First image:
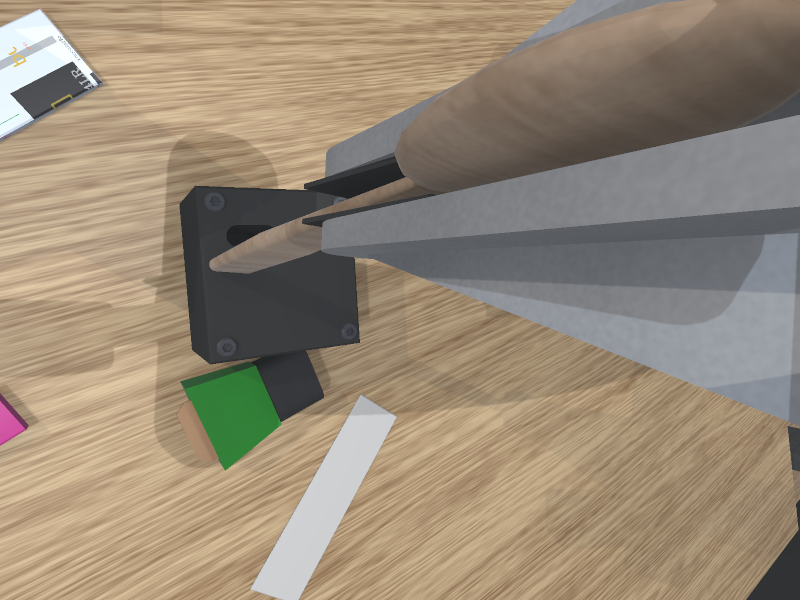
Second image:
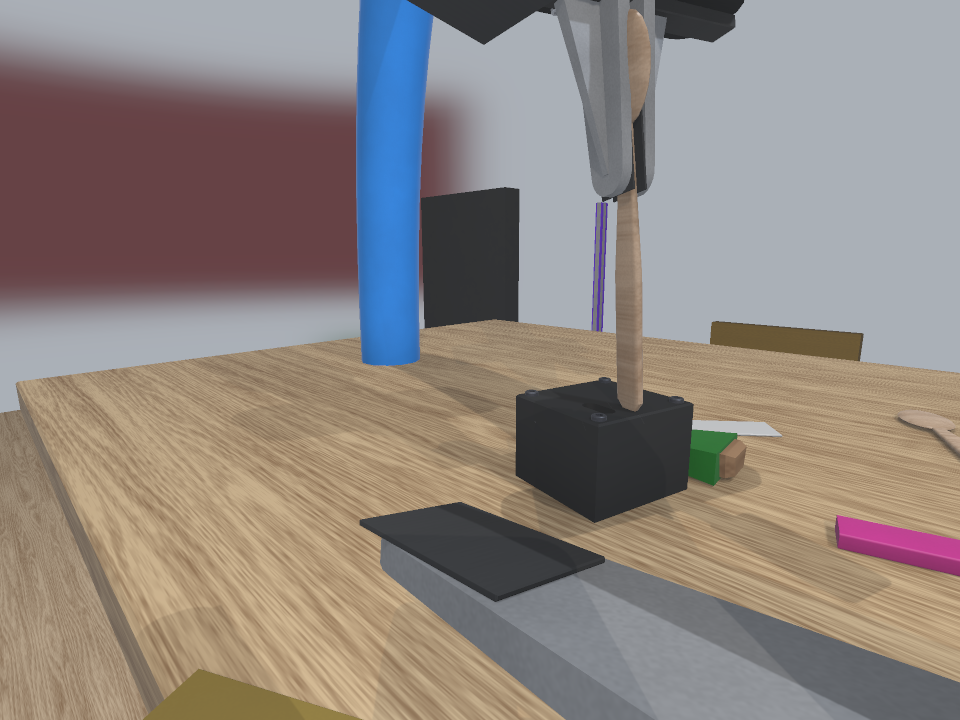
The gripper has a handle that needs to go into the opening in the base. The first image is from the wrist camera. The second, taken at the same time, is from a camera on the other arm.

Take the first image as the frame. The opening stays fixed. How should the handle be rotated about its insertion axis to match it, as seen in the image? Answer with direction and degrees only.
counterclockwise 7.3 degrees

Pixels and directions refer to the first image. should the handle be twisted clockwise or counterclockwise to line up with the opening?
counterclockwise

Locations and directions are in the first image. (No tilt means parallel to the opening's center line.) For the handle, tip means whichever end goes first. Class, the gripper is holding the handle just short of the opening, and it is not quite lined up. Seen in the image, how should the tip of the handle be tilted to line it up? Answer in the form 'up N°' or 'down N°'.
up 3.7°

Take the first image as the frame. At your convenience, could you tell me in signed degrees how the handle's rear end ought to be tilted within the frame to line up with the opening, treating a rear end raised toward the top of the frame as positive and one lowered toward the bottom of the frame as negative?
-3.7°

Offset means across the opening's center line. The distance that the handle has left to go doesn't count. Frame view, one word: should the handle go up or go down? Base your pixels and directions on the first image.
up

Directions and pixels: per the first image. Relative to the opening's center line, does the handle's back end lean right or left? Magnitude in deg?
Right, 1.1°

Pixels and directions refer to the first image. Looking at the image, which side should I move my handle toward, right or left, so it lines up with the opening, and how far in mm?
Right, 8.1 mm
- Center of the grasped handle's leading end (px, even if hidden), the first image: [229, 267]
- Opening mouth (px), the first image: [252, 235]
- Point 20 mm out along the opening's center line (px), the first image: [268, 230]
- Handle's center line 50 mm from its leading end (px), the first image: [274, 248]
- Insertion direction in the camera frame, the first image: [-0.52, -0.03, 0.85]
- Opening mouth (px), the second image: [598, 408]
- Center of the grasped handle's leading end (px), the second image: [630, 408]
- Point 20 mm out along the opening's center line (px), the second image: [600, 364]
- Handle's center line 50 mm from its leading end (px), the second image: [628, 297]
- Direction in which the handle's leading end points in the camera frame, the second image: [0.07, 0.97, 0.21]
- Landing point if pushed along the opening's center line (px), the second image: [630, 409]
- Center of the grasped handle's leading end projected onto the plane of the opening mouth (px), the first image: [229, 267]

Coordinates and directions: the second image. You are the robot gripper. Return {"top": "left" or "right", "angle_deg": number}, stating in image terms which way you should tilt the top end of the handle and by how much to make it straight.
{"top": "right", "angle_deg": 3.5}

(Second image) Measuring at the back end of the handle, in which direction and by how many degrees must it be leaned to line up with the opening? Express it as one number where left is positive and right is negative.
-3.5°
